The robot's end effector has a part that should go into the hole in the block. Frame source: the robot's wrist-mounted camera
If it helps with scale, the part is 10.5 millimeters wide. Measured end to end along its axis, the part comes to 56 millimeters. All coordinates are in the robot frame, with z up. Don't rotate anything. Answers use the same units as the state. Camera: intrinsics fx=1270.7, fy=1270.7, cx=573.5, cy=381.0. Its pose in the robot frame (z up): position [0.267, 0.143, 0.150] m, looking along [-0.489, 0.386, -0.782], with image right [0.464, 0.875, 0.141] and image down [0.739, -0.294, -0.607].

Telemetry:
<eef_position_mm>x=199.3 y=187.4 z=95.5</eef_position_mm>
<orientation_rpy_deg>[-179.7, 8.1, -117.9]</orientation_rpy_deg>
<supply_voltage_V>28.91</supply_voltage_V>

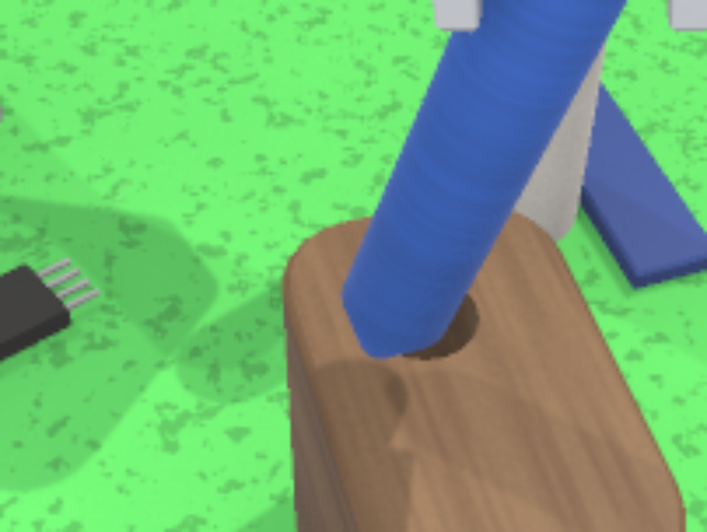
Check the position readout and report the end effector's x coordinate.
199.3 mm
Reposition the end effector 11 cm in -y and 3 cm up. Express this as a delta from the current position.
x=0.0 y=-110.0 z=30.0
